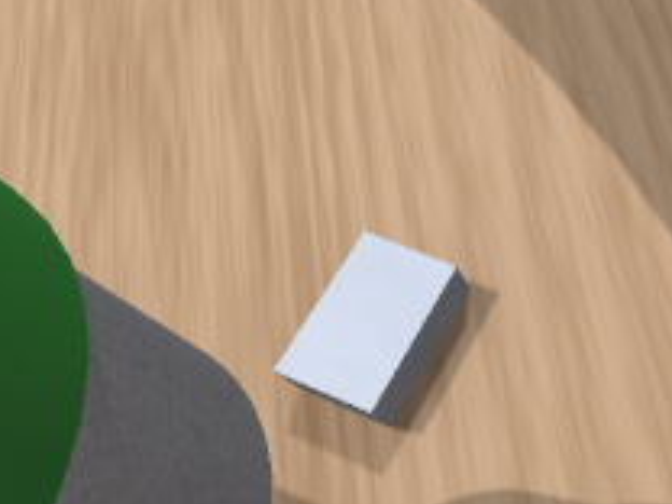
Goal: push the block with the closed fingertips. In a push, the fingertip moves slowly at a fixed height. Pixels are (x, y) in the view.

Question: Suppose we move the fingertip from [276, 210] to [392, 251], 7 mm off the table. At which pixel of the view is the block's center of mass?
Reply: [377, 327]

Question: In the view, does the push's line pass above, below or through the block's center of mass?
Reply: Above it

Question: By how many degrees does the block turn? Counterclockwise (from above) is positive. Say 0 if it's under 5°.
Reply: -26
